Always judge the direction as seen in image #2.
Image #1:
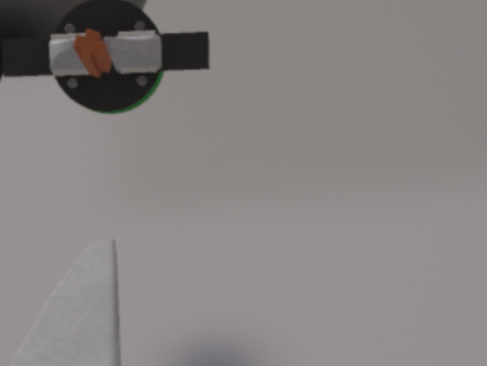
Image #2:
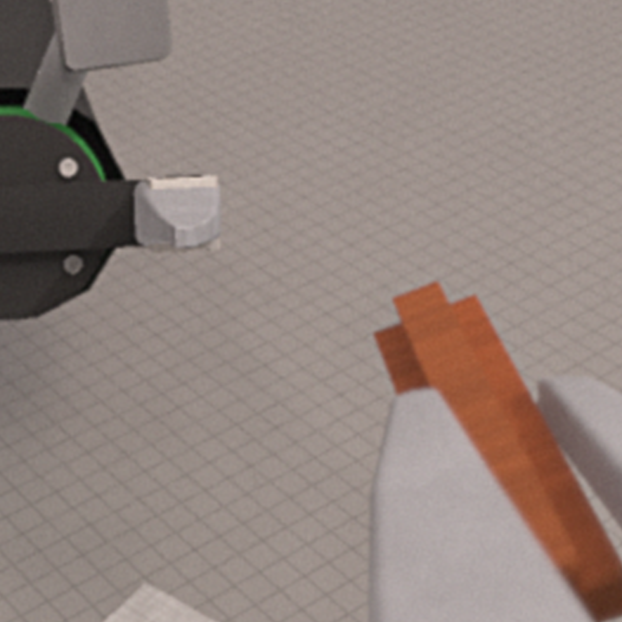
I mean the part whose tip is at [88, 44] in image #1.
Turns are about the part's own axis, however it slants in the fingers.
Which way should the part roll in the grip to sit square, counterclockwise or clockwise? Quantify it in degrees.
clockwise, 19 degrees
